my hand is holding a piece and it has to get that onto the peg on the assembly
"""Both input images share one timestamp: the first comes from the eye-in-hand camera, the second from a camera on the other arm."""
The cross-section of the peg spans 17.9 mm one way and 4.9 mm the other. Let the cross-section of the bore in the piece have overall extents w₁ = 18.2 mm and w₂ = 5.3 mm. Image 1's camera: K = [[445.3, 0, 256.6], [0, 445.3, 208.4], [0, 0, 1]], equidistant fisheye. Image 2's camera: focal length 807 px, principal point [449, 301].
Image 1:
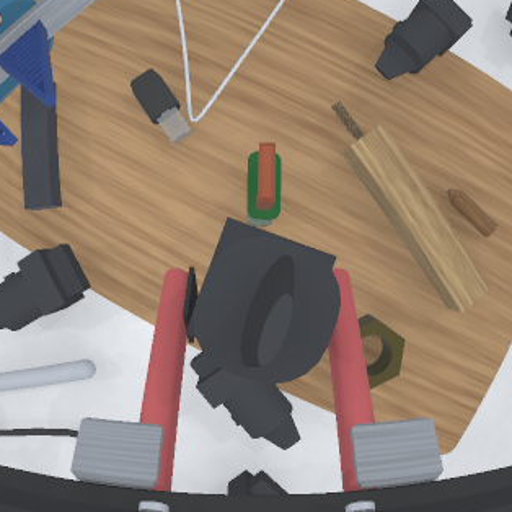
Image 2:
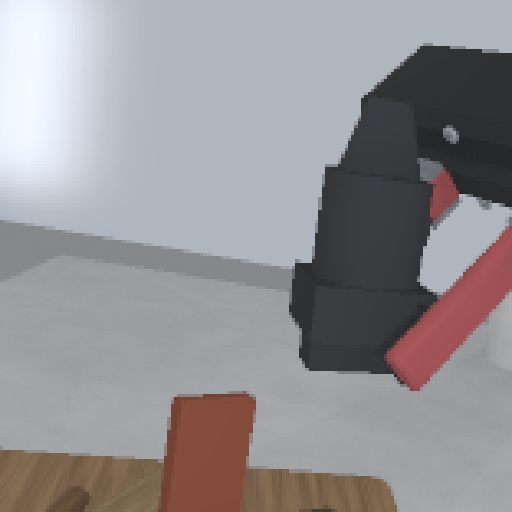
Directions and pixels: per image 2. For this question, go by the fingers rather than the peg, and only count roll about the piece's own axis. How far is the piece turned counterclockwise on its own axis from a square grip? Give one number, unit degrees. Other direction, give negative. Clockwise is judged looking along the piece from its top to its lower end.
-20
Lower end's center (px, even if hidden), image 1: [257, 287]
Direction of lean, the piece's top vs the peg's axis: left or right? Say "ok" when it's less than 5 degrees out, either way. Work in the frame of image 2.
ok
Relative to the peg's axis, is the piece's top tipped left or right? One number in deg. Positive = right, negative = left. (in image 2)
-1
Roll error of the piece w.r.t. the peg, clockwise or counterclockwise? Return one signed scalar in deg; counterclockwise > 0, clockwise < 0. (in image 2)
-19
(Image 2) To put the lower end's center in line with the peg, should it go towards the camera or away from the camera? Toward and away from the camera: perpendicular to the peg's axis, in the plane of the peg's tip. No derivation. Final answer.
Towards
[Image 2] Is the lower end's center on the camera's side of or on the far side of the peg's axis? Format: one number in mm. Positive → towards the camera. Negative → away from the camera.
-15.4
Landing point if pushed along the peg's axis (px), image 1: [257, 285]
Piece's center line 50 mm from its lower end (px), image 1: [268, 314]
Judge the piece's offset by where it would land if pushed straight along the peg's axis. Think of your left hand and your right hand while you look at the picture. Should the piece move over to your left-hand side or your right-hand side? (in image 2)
It should move over to the left-hand side.
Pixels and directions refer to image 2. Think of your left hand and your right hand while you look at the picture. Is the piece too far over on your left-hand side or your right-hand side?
It's too far over on the right-hand side.
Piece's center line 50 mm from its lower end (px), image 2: [381, 161]
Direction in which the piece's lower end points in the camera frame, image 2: [-0.17, 0.97, 0.20]
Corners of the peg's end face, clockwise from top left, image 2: [174, 395], [247, 390], [255, 396], [182, 402]
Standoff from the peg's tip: 6.5 mm
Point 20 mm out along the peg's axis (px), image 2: [227, 309]
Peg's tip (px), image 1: [267, 171]
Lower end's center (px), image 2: [351, 365]
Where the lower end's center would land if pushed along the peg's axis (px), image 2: [347, 390]
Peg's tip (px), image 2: [216, 395]
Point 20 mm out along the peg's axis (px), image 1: [270, 158]
